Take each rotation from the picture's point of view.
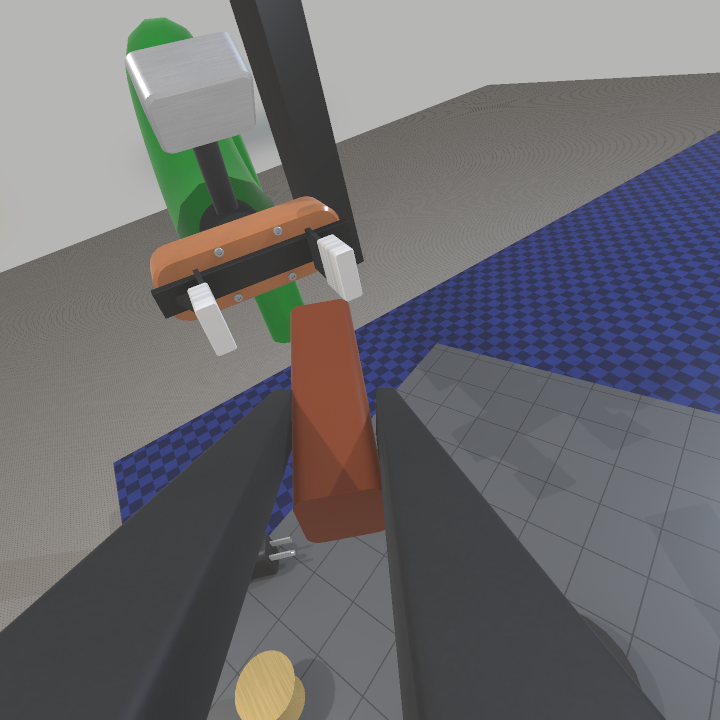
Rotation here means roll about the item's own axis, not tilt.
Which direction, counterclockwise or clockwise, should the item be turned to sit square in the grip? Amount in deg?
Clockwise, 6.6 degrees
